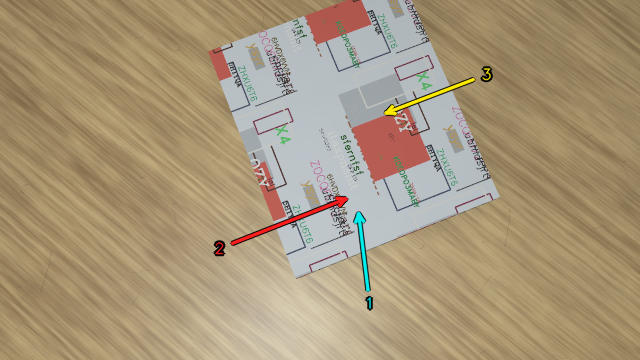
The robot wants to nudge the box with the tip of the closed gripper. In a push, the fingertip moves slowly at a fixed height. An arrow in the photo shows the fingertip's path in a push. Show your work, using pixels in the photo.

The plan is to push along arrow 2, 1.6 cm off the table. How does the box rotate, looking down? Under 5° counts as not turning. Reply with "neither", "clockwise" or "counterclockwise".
Center of mass: (350, 126)
Path: (232, 243) to (345, 198)
Looking along the push, its line passes 6.0 cm right of the center of mass.
Pushing on the right turns it counterclockwise.
Answer: counterclockwise
